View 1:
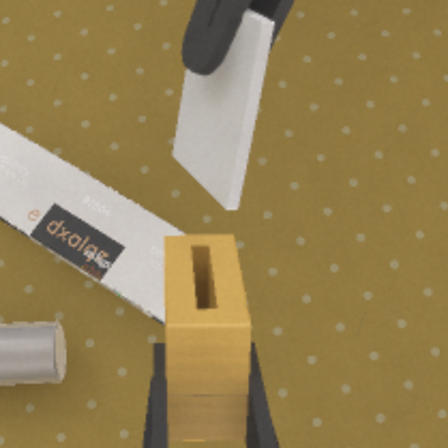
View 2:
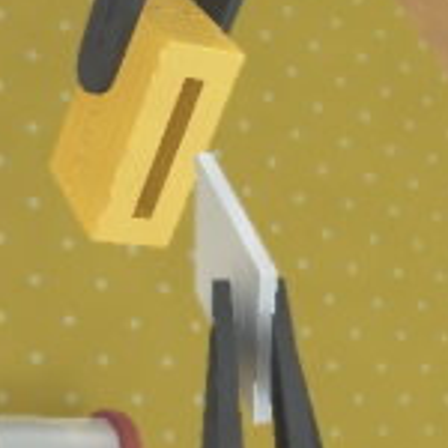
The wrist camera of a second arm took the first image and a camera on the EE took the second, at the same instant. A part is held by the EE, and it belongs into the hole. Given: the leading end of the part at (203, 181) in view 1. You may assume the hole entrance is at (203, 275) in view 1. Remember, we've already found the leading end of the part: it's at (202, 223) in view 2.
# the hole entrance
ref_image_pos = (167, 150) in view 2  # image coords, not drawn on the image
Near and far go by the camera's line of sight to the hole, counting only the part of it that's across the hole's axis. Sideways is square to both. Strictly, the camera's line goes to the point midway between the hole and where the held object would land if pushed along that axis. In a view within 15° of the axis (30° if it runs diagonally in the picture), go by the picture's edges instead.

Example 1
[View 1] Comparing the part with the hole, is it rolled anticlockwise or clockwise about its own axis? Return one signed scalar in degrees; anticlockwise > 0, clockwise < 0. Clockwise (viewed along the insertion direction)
+20.8
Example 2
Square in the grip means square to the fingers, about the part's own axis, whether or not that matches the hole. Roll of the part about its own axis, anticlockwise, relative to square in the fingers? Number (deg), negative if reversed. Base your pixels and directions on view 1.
-0.8
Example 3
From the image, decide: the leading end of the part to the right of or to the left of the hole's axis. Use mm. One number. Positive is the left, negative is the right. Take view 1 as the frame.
+0.2
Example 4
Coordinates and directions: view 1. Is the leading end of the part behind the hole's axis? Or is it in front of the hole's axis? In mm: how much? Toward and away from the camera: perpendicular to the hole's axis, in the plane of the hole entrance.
2.9 mm behind
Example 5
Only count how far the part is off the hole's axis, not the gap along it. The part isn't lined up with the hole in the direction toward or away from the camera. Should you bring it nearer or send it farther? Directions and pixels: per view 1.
Nearer
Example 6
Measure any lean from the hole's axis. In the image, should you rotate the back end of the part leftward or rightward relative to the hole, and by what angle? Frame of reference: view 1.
Leftward, 9.2°
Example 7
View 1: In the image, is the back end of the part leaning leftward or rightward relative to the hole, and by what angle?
Rightward, 9.2°
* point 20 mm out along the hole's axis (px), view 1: (204, 170)
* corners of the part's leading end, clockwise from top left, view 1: (172, 156), (182, 156), (237, 210), (226, 210)
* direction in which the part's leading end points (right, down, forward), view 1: [-0.13, 0.82, 0.55]
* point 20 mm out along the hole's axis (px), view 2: (218, 218)
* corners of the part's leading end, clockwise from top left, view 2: (195, 152), (210, 151), (209, 290), (196, 292)
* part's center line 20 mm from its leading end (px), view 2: (239, 299)
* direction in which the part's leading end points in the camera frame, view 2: [-0.23, -0.54, 0.81]
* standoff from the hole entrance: 16.8 mm
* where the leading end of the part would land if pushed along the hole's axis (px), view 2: (161, 166)
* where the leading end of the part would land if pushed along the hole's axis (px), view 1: (202, 267)
